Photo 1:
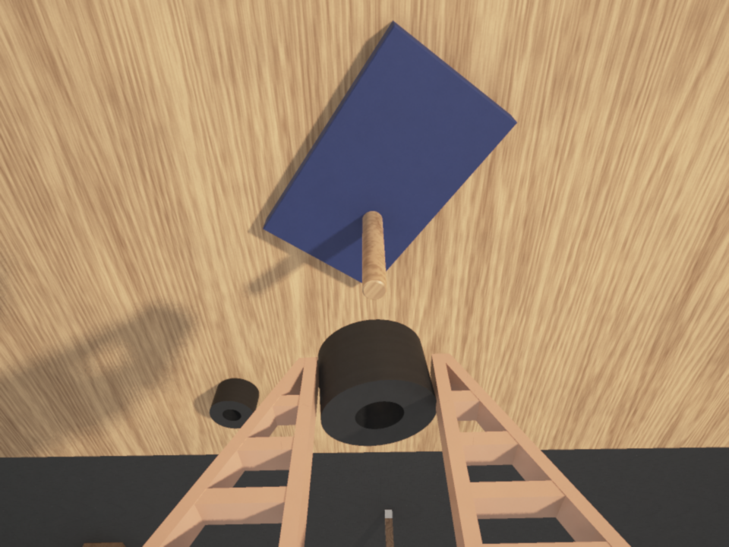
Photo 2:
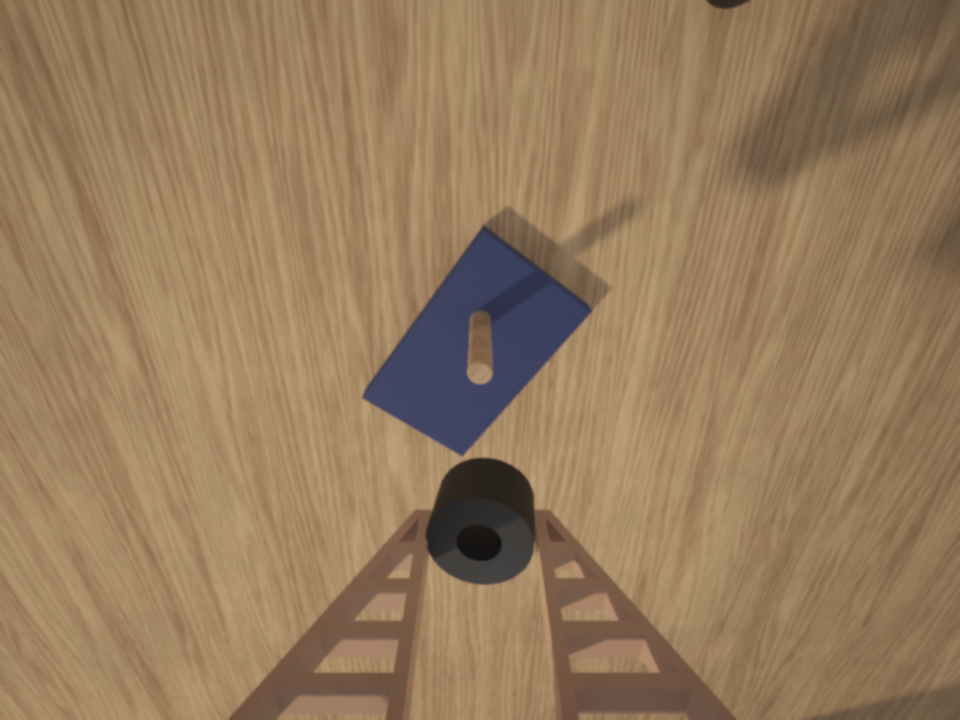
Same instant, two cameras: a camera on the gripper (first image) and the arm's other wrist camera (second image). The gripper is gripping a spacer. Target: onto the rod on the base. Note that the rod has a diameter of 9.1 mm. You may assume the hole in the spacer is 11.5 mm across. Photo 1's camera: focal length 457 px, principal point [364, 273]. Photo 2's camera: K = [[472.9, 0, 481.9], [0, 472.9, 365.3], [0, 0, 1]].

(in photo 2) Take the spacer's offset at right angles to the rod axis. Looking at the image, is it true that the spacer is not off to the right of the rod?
No
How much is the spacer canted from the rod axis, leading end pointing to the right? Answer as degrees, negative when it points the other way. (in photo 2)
6.4
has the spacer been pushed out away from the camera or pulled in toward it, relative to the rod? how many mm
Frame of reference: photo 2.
pushed out away from the camera, 15 mm
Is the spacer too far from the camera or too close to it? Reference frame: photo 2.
Too far from the camera, by 15 mm.
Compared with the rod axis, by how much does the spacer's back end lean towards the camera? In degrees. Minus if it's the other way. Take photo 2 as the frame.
5.2
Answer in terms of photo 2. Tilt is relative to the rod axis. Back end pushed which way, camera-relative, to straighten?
Away from the camera.
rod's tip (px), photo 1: [374, 291]
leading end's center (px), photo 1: [370, 354]
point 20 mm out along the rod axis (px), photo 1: [375, 328]
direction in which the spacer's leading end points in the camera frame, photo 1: [-0.12, -0.65, 0.75]
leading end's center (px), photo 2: [486, 497]
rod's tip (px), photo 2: [480, 373]
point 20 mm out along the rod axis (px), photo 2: [480, 402]
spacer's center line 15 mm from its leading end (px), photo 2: [480, 534]
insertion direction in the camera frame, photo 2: [0.00, -0.45, 0.89]
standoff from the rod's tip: 46 mm
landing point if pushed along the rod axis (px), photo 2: [484, 410]
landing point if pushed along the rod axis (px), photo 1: [368, 255]
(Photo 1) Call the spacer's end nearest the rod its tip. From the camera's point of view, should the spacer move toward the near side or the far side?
Toward the far side.
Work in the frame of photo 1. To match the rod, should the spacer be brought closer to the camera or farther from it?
Farther
